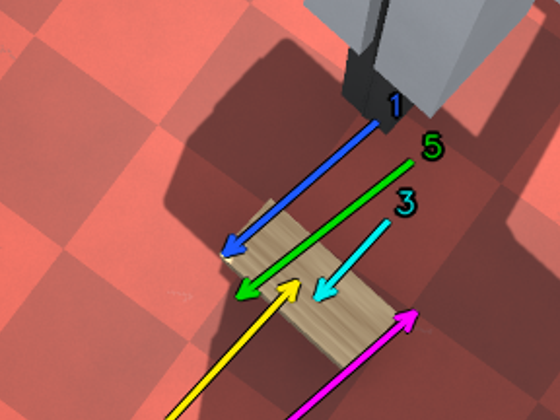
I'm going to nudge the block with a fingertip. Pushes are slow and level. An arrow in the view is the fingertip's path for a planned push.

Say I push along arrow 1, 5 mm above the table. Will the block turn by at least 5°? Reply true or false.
true
